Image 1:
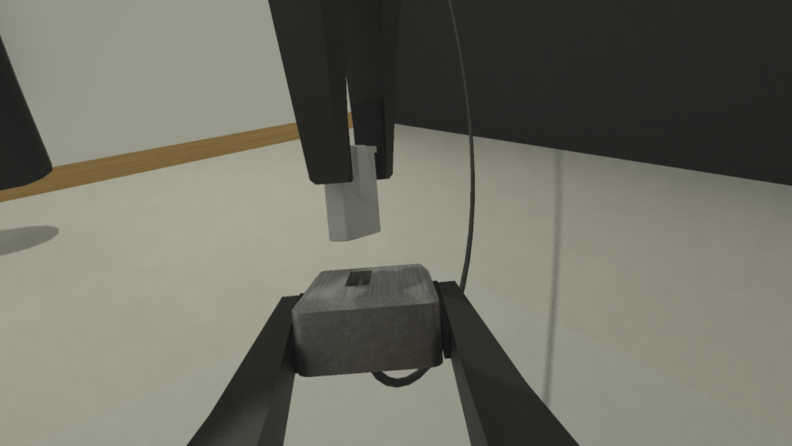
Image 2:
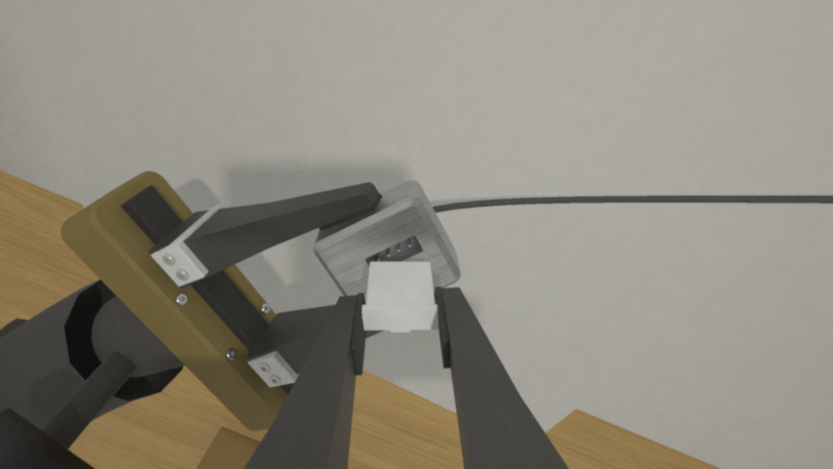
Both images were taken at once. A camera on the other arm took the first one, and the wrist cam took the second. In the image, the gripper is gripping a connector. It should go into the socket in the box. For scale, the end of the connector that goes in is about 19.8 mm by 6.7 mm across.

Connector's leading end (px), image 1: [356, 236]
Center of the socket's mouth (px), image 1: [359, 277]
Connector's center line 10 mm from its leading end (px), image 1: [353, 204]
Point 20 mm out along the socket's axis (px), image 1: [353, 212]
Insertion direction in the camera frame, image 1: [0.08, 0.99, 0.10]
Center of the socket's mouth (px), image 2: [394, 255]
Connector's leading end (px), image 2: [400, 270]
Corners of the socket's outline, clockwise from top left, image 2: [364, 259], [414, 235], [424, 251], [374, 274]
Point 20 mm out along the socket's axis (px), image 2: [393, 285]
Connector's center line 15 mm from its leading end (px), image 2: [400, 295]
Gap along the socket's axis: 12.5 mm
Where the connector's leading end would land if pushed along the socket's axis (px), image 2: [400, 252]
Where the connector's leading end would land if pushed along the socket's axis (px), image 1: [359, 276]
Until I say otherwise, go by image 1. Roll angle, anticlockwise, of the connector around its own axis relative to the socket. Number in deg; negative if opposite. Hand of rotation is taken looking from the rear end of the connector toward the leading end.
-28
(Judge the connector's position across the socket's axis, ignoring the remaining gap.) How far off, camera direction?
2.4 mm too far from the camera.
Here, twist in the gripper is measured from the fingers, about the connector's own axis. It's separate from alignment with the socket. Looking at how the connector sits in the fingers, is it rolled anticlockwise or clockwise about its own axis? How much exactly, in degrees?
5° clockwise
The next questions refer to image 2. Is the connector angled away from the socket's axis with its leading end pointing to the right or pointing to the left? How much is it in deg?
0°
